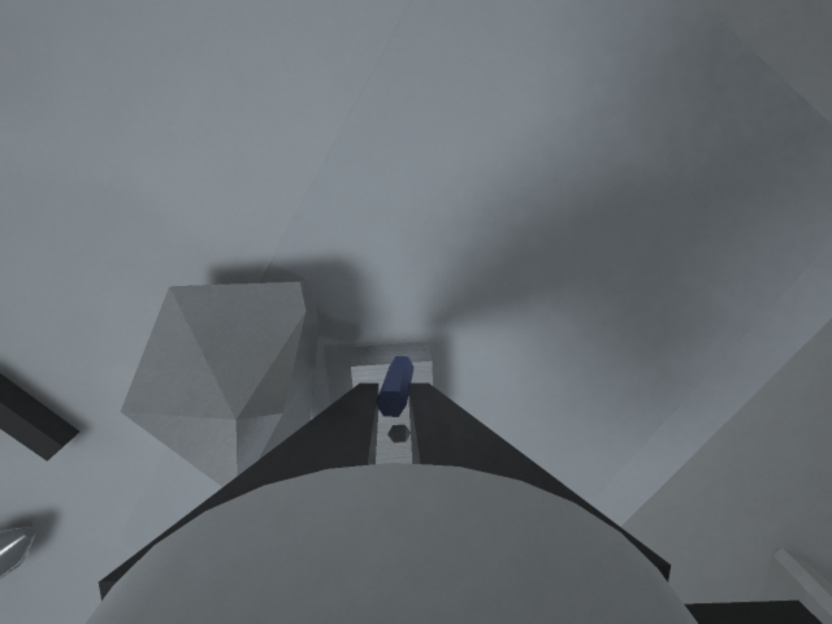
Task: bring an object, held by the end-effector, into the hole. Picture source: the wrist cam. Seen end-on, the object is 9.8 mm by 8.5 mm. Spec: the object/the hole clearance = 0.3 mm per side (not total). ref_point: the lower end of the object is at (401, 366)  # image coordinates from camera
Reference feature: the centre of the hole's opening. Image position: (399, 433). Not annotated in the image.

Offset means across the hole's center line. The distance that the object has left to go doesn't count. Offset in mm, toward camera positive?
38 mm
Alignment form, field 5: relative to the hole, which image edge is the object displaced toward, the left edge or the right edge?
Right edge
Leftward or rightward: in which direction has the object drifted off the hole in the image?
Rightward
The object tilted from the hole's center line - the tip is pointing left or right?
right
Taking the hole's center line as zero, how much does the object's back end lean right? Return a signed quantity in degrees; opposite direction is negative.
-6.5
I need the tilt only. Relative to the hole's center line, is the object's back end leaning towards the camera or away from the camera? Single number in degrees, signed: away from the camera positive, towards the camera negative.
-7.8
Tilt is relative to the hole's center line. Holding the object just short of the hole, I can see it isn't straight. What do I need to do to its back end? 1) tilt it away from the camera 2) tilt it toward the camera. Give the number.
1
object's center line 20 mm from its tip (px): (396, 386)
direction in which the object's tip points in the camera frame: [0.06, -0.21, 0.98]
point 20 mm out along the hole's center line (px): (400, 463)
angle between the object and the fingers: 6.4°
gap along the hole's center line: 11 mm
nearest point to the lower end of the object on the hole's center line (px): (399, 448)
